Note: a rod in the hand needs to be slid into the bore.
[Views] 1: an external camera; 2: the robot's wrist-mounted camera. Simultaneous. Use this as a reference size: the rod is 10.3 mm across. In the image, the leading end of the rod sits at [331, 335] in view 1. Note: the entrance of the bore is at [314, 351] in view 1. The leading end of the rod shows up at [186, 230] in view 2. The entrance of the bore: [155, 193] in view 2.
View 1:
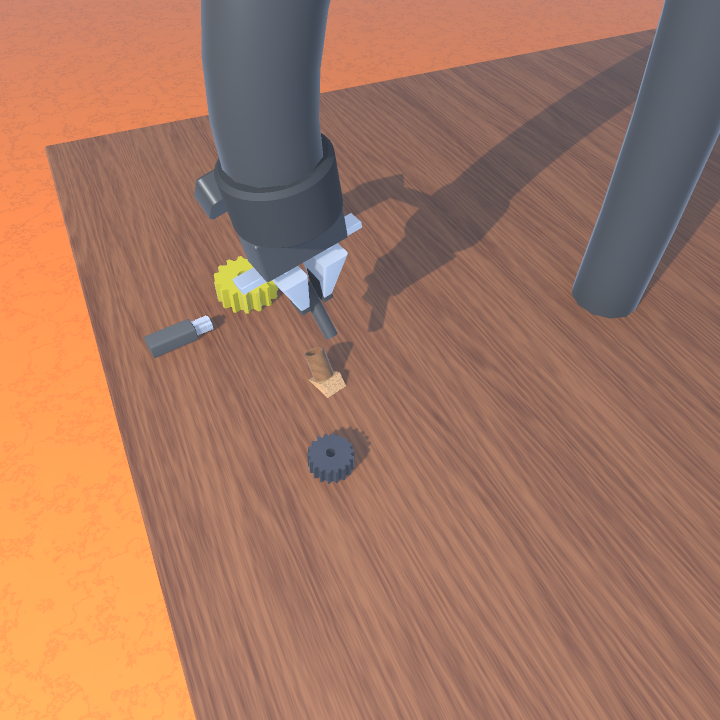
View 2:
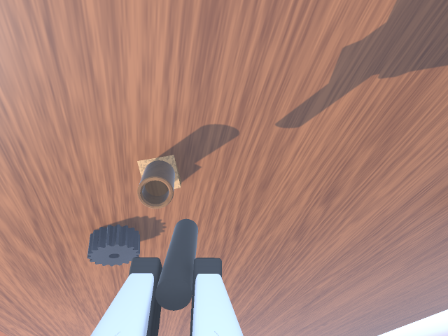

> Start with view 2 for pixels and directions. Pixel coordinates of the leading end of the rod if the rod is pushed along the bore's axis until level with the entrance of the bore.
[186, 218]

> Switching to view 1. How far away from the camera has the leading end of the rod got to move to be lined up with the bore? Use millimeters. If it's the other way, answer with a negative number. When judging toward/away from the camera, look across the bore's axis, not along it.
9.1

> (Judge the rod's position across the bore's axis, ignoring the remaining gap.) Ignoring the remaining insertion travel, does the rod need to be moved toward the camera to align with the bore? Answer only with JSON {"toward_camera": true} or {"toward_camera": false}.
{"toward_camera": false}

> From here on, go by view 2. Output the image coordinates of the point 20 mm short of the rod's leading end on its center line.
[181, 252]

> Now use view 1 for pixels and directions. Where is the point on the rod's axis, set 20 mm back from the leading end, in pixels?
[319, 312]

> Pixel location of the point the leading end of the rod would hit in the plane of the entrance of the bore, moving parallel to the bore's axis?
[336, 347]

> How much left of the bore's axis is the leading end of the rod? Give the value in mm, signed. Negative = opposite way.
-16.7

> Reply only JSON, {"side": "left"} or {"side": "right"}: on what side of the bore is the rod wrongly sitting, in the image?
{"side": "right"}

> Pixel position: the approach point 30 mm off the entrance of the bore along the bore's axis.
[300, 316]

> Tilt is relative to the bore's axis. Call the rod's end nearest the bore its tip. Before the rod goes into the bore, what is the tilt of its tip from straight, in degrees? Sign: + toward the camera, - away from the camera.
+7°

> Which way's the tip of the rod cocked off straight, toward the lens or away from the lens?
Toward

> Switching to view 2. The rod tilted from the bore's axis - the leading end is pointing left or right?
right

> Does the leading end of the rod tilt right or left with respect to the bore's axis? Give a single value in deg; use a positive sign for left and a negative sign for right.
-6
